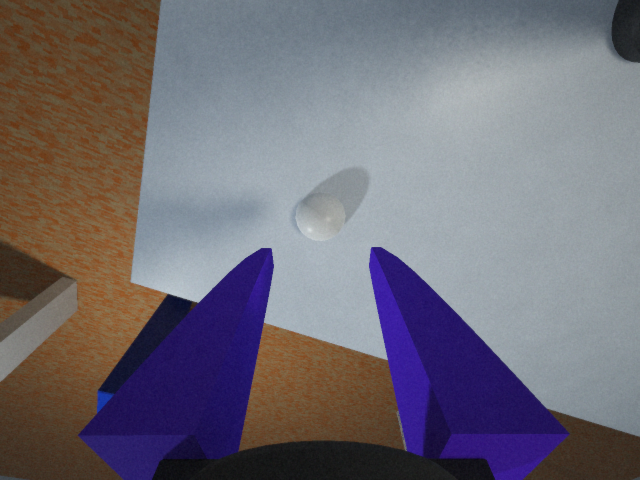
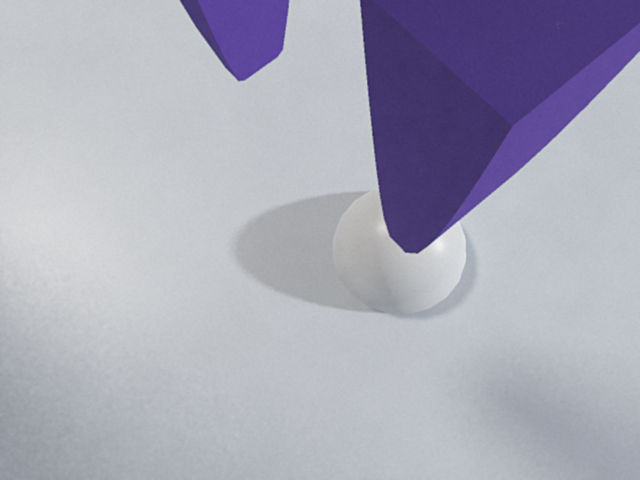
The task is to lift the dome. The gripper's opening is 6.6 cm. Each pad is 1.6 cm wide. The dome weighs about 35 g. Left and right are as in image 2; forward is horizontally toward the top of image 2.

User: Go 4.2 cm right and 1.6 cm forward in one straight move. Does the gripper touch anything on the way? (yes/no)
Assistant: no
